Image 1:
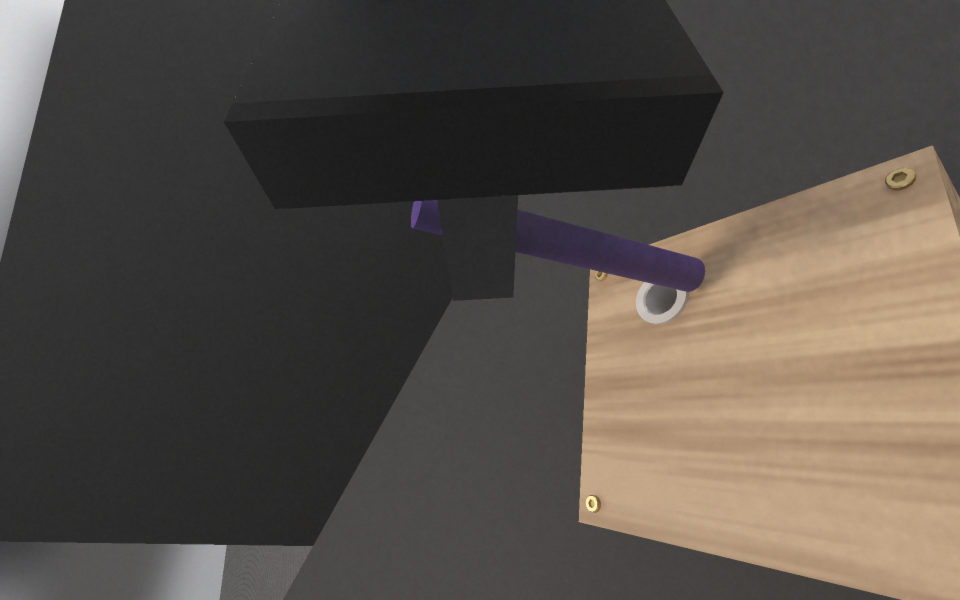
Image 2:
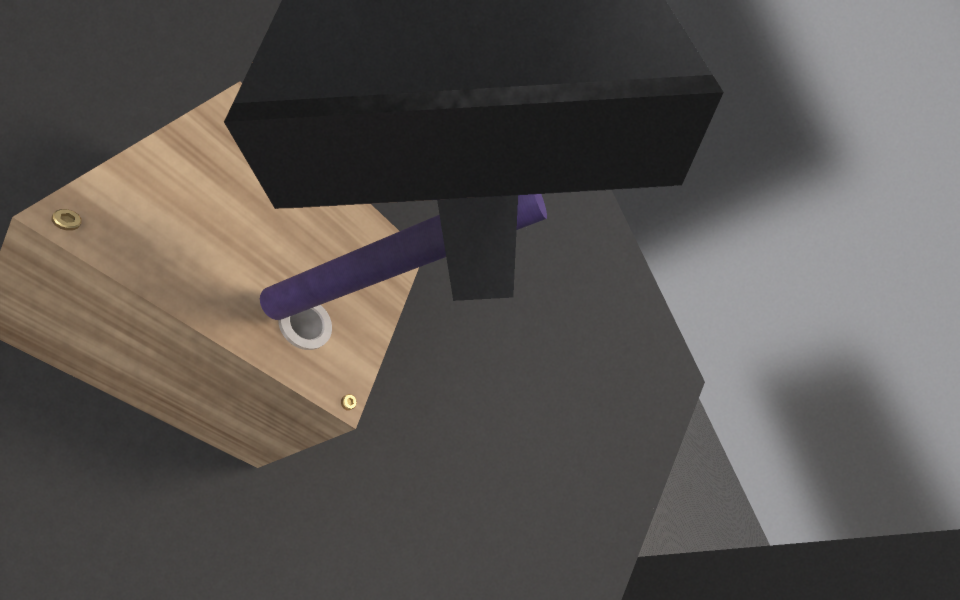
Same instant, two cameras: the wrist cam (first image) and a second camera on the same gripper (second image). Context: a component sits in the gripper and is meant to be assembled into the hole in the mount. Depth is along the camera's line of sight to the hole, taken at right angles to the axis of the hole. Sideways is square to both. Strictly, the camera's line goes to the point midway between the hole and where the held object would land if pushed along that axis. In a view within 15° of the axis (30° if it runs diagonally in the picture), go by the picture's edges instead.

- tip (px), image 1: [690, 274]
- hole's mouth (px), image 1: [659, 297]
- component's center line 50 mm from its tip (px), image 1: [524, 232]
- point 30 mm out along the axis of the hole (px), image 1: [590, 259]
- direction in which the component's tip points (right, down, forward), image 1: [0.92, 0.17, 0.35]
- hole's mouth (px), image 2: [307, 322]
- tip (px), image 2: [274, 303]
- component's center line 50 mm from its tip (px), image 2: [435, 239]
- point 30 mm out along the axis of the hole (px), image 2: [372, 278]
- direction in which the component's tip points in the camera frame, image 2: [-0.89, 0.29, 0.35]
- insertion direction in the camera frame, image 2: [-0.75, 0.40, 0.53]
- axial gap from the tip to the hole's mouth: 2.6 mm
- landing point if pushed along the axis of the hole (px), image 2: [270, 307]
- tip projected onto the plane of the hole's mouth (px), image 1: [695, 277]
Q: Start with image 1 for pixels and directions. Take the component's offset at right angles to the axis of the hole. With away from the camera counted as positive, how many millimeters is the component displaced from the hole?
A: -6.1 mm
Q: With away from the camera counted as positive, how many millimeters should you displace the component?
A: 6.1 mm
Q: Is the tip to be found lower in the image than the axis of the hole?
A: no
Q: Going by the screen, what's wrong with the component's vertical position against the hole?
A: It's high
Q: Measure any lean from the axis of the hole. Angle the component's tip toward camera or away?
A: away
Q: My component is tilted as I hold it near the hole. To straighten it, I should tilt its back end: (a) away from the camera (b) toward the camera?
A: b
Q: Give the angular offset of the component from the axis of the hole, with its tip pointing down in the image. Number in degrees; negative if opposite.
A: -13
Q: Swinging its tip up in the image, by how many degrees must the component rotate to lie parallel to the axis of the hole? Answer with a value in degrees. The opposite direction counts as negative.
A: -13
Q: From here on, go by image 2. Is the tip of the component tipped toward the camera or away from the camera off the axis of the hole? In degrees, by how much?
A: toward, 9°
